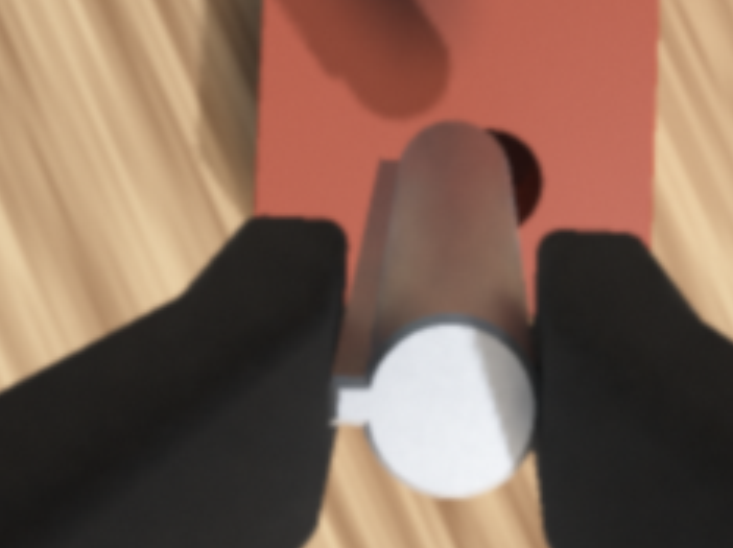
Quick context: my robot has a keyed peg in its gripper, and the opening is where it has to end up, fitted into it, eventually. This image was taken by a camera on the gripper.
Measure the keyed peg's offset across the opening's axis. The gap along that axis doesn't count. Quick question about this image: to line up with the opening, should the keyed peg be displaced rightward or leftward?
It should be displaced rightward.
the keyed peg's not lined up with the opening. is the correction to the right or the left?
to the right
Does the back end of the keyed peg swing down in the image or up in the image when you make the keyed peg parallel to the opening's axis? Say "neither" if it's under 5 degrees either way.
neither
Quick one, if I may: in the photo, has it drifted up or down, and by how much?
Up, 4 mm
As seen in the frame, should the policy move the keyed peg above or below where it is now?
Below
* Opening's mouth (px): (489, 182)
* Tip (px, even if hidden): (453, 175)
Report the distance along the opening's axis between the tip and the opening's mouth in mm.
Hard to tell when looking along the axis: about 0 to 19 mm. A side view would settle it.
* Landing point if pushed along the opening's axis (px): (453, 149)
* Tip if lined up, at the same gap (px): (492, 210)
